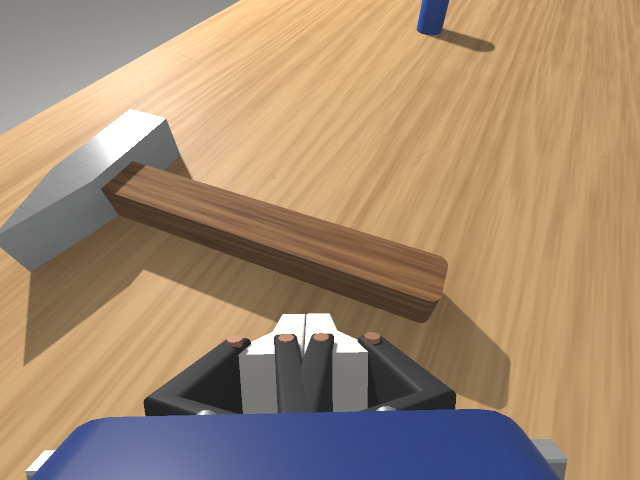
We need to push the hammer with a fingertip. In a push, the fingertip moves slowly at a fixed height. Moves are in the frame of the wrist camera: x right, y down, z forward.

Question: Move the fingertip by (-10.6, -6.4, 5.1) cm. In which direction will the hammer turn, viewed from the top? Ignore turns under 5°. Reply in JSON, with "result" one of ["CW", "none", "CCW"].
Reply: {"result": "none"}
